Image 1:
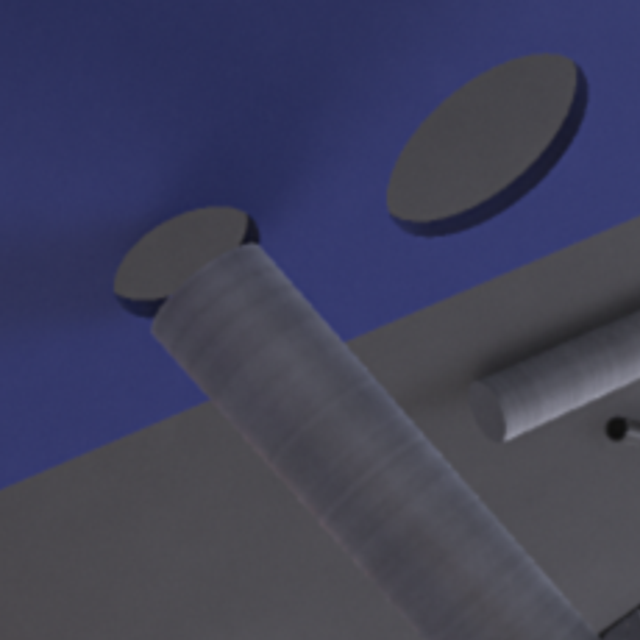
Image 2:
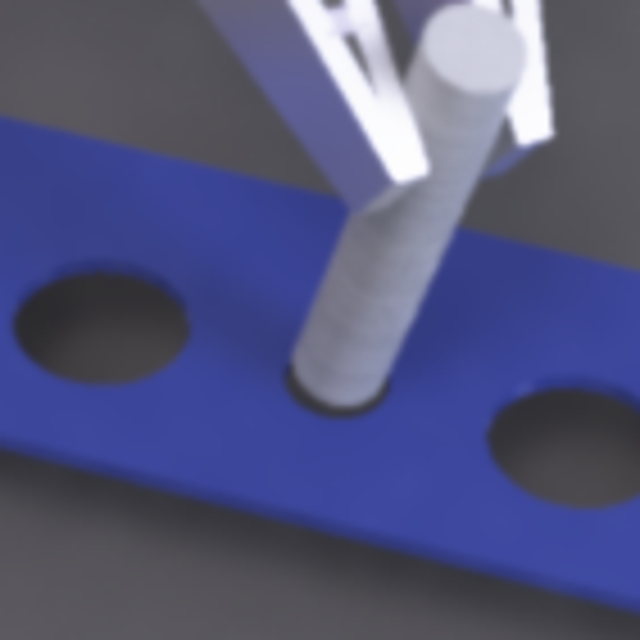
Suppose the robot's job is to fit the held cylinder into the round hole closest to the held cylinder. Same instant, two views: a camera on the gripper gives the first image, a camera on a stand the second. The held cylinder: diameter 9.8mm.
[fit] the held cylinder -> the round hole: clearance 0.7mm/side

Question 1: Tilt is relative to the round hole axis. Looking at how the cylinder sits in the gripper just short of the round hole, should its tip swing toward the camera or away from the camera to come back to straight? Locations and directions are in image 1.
Its tip should swing 14° away from the camera.
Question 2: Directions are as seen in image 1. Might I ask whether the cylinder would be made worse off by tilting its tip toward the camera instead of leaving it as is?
Yes
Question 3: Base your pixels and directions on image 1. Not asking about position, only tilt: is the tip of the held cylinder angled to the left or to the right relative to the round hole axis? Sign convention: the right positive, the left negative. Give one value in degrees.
-8
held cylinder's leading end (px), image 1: [207, 291]
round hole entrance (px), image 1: [189, 264]
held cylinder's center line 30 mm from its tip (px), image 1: [486, 609]
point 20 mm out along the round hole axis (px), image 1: [337, 485]
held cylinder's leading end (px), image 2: [339, 364]
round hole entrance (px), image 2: [337, 380]
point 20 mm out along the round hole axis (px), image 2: [351, 244]
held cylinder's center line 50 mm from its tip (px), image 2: [453, 102]
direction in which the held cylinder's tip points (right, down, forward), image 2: [-0.22, 0.50, 0.84]
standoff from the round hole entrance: 2.5 mm
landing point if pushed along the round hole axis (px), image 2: [337, 381]
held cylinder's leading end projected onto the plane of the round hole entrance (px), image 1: [189, 265]
